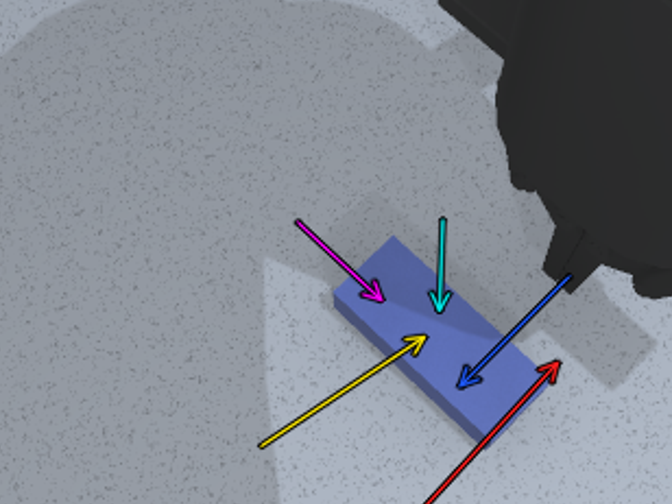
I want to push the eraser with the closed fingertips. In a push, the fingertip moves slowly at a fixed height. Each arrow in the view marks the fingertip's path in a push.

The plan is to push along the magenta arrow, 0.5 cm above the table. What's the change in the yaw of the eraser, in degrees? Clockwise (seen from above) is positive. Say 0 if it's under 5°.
0
